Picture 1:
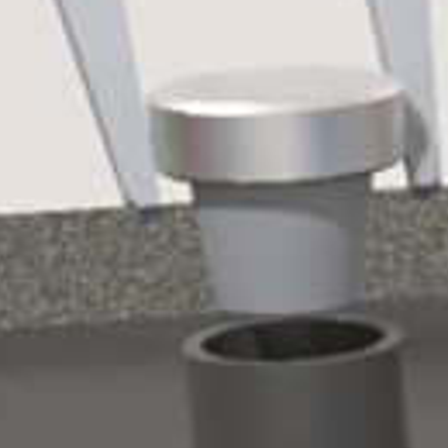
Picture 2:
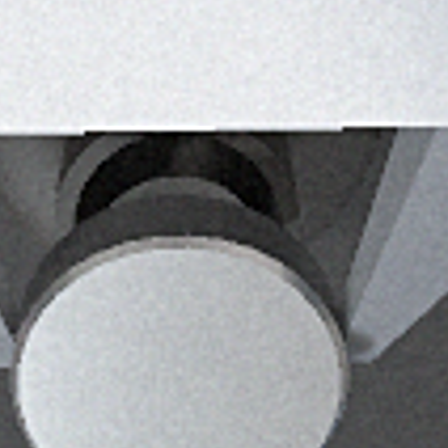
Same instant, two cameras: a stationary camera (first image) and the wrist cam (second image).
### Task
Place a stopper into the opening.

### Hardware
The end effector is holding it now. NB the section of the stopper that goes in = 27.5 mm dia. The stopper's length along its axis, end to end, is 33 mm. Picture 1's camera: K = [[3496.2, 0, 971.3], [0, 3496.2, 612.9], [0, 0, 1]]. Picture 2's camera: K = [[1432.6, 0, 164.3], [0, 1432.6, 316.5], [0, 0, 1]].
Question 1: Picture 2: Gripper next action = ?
It's lined up and straight, so push it straight in.
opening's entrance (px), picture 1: (293, 339)
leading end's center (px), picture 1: (290, 296)
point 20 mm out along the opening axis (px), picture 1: (284, 212)
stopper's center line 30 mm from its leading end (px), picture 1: (275, 103)
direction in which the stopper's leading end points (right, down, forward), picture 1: [0.02, 0.95, 0.31]
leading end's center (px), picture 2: (177, 254)
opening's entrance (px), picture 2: (177, 228)
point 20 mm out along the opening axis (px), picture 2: (178, 301)
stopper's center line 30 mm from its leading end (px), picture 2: (179, 376)
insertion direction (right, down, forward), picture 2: [0.00, -0.51, 0.86]
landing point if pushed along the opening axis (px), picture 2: (177, 230)
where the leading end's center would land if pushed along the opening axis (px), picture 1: (294, 340)

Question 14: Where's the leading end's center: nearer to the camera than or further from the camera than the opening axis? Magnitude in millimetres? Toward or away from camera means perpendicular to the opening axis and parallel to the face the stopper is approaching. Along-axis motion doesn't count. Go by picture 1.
nearer, 0.3 mm

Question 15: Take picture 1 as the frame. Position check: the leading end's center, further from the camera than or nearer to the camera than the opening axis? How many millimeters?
nearer, 0.3 mm
